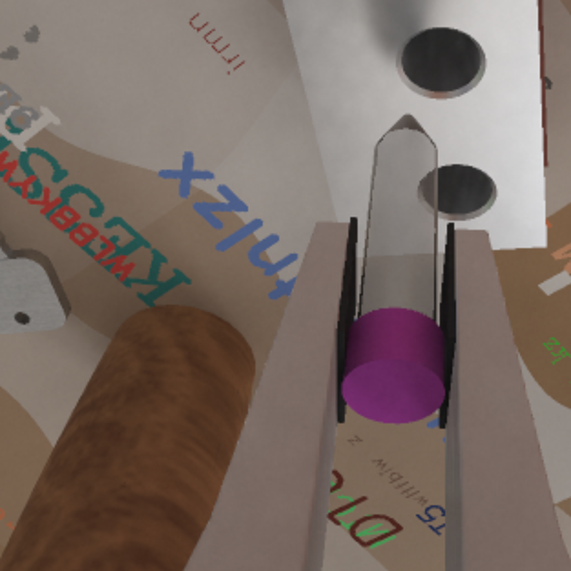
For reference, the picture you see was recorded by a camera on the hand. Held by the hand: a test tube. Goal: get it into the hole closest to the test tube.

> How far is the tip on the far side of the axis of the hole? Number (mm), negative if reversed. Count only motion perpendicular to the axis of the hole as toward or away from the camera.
+5.6

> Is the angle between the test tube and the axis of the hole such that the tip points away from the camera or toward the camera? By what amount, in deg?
3.9° away

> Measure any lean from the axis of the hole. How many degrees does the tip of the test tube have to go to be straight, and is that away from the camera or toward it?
3.9°, toward the camera

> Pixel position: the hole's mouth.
[441, 64]

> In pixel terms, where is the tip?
[407, 120]

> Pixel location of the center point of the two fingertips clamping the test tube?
[400, 265]

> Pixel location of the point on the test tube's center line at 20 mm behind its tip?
[403, 208]

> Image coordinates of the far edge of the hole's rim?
[439, 95]

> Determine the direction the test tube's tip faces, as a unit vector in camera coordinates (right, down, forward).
[0.03, -0.59, 0.81]

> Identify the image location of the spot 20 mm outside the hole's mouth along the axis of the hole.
[440, 151]

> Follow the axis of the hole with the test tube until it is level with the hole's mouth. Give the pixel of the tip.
[409, 91]

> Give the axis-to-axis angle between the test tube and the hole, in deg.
3.9
